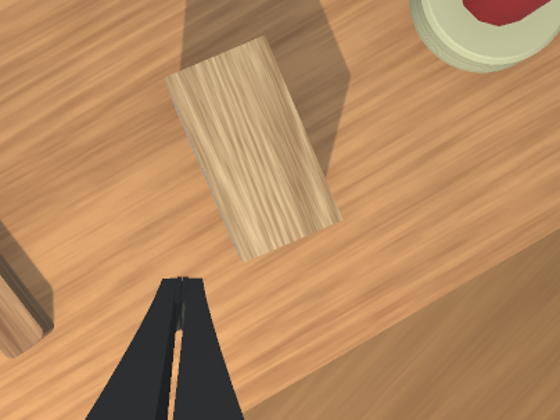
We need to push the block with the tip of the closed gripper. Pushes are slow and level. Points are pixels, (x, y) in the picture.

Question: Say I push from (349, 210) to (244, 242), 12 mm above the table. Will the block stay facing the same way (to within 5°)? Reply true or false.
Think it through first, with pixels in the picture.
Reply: In the picture, it goes mostly left.
The center of mass is at (249, 158). Projected to the push's height, it's at (247, 163).
The push's line passes below the center of mass.
Pushing left, below the center of mass, turns it clockwise.
Answer: false
